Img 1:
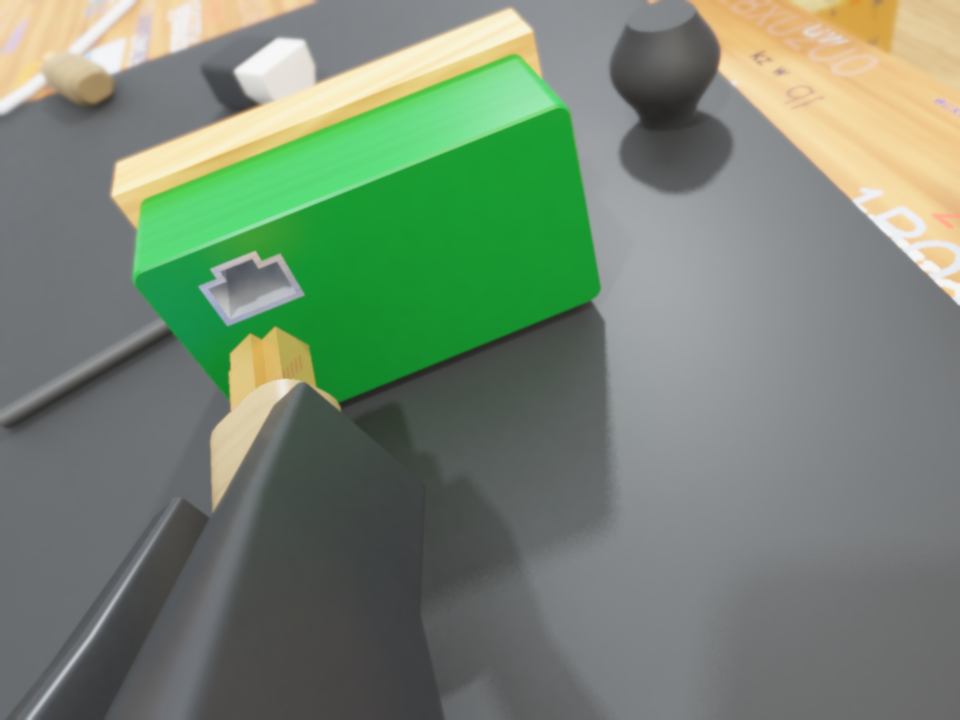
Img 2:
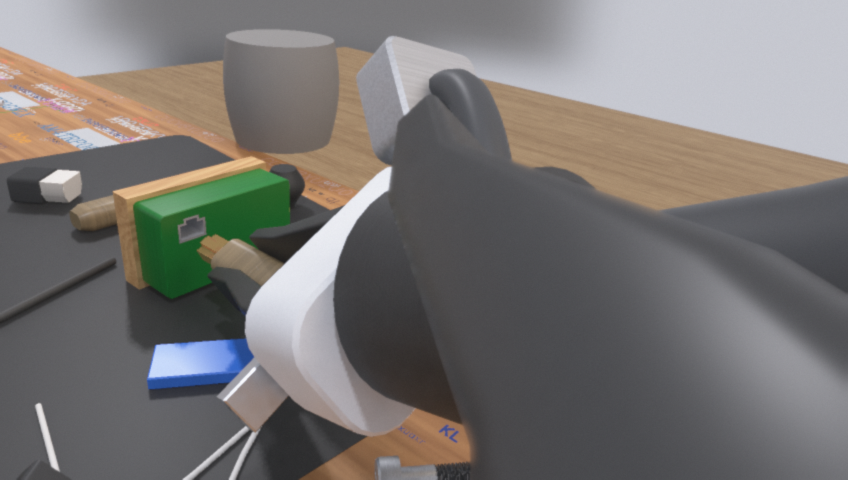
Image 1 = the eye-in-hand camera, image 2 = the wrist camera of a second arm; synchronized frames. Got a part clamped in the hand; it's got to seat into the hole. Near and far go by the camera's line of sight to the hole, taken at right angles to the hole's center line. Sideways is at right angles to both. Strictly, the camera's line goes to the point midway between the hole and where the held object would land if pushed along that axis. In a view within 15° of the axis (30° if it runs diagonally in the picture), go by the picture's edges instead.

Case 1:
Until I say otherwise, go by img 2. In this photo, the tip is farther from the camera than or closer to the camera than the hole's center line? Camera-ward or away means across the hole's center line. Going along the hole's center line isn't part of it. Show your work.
Img 2: tip at (208, 246), hole at (192, 230)
Img 1: tip at (268, 357), hole at (253, 290)
Let g be the gap along the axis, d the offset away from img 2's camera, and s the offset downward in img 2
s ≈ 3.1 mm
In img 2 it looks 10.4 mm out along the axis: 0.63 g + 0.78 d - 0.01 s = 10.4
In img 1 it looks 1.3 mm across the axis (right is positive): 0.94 d - 0.35 s = 1.3
Solving: g = 13.4 mm, d = 2.5 mm
Final answer: Farther

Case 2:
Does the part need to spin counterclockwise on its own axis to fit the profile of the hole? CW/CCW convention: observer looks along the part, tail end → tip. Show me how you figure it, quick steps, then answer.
Across its tip, its midline runs from (199, 255) to (218, 238)
Matched to the hole, that would run from (198, 250) to (219, 243)
So it's rolled about 26° counterclockwise
Final answer: No
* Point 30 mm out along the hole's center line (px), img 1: (266, 415)
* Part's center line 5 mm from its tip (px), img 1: (271, 378)
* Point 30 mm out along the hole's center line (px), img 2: (230, 250)
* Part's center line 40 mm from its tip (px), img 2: (263, 277)
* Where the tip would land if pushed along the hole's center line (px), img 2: (192, 237)
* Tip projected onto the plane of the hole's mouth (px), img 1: (263, 308)
